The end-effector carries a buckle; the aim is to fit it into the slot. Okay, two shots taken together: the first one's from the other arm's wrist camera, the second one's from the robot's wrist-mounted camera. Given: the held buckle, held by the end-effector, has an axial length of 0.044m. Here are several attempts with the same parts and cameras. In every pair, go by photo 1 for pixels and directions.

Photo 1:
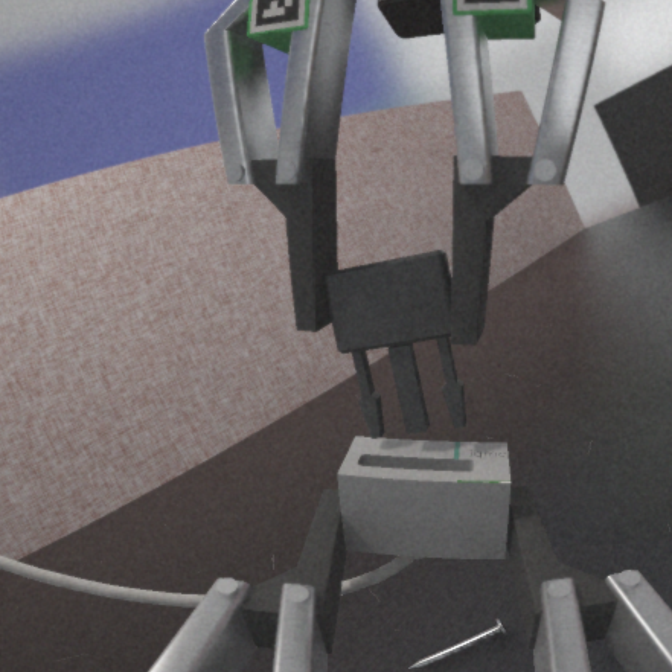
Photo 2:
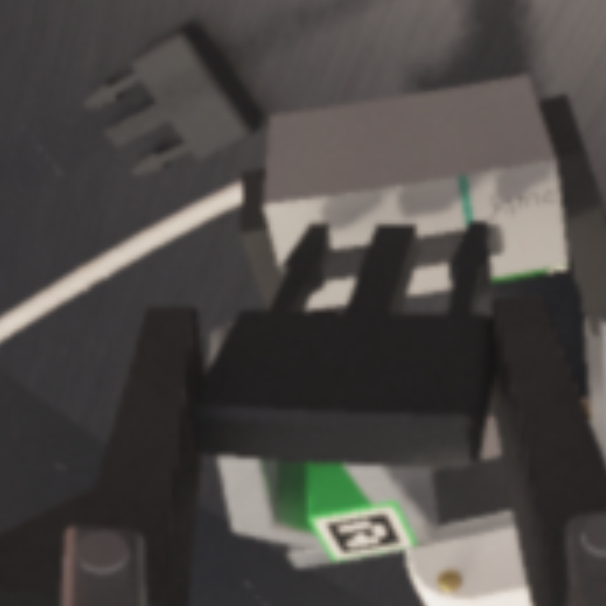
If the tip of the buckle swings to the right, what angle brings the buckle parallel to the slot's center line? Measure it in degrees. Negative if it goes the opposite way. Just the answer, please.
-11
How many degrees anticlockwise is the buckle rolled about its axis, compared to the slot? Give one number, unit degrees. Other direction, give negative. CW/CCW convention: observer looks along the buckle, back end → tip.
-2

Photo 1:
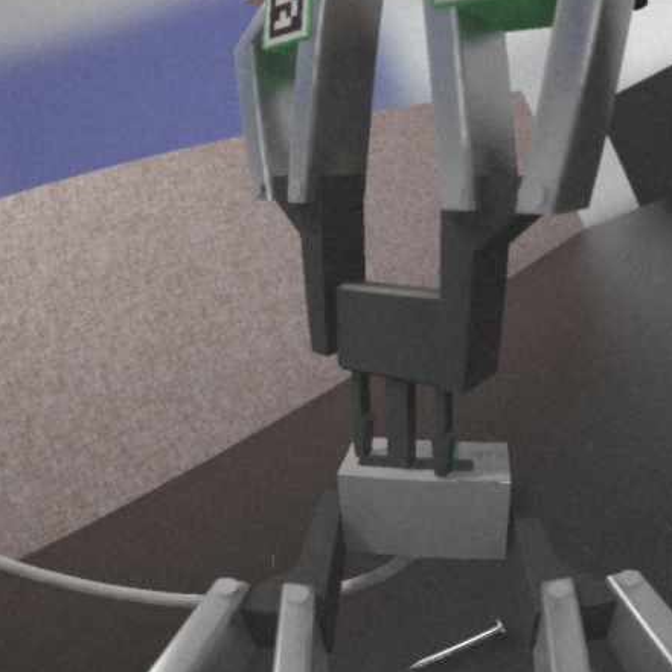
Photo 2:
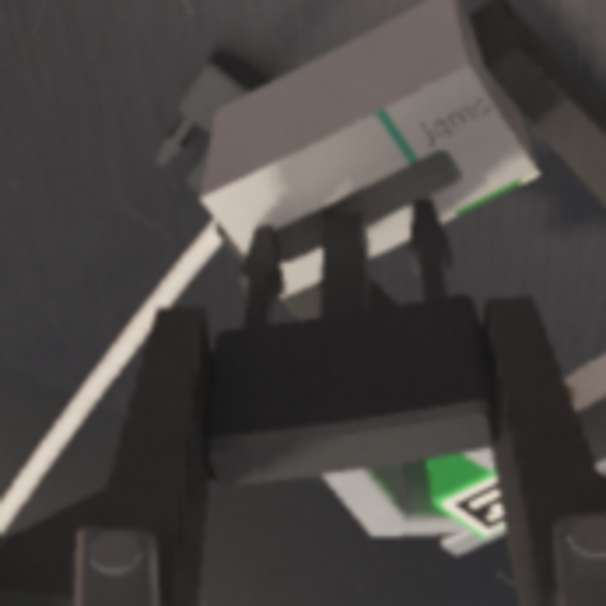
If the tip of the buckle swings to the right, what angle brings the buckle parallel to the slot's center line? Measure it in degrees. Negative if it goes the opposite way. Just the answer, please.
0
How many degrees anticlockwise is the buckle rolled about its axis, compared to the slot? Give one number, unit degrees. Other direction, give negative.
-19

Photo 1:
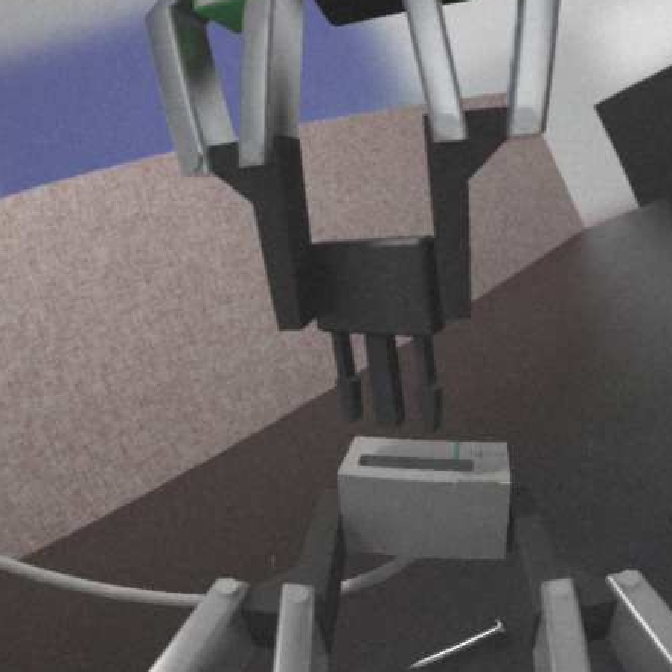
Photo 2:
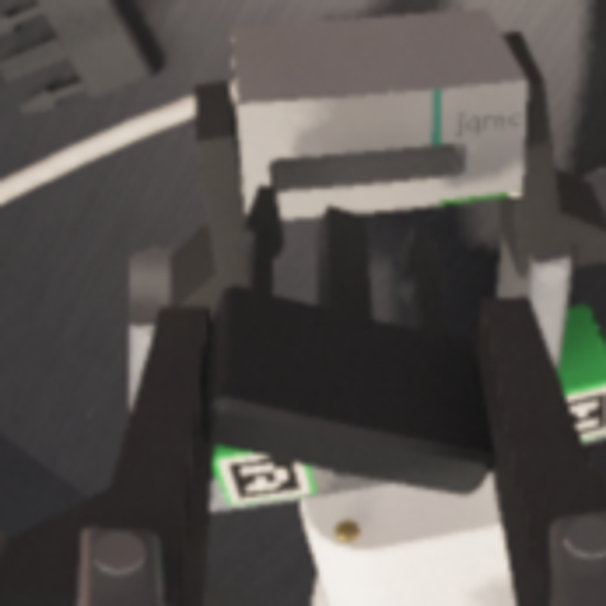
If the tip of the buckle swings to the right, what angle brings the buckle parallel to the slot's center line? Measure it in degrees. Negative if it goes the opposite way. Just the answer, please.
-6
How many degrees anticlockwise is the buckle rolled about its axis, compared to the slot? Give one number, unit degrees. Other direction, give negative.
-20
